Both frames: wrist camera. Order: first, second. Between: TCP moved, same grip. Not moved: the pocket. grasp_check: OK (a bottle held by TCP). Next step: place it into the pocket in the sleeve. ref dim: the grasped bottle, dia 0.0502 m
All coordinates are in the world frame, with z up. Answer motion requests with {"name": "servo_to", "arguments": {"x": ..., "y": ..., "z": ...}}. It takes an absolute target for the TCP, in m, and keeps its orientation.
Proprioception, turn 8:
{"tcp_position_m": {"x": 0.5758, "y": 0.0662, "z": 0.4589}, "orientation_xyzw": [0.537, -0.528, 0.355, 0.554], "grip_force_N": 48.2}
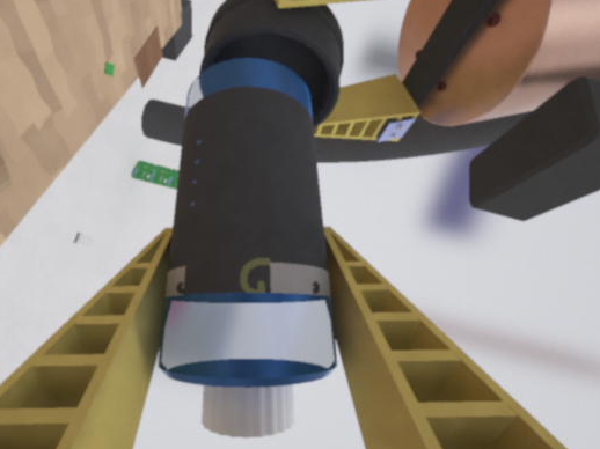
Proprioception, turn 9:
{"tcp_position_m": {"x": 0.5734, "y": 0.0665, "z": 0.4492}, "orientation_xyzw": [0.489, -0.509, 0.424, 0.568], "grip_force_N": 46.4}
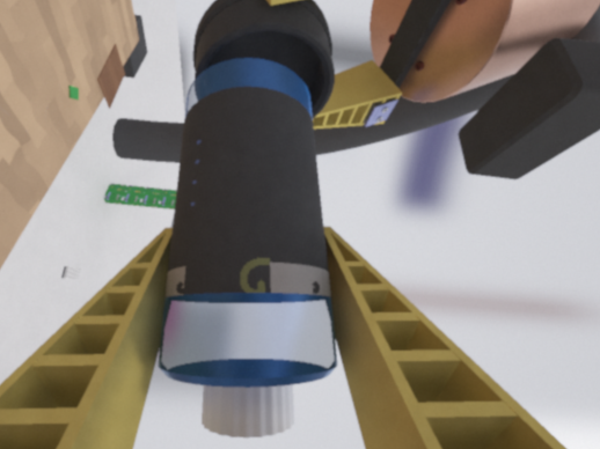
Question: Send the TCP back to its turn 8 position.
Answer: {"name": "servo_to", "arguments": {"x": 0.5758, "y": 0.0662, "z": 0.4589}}
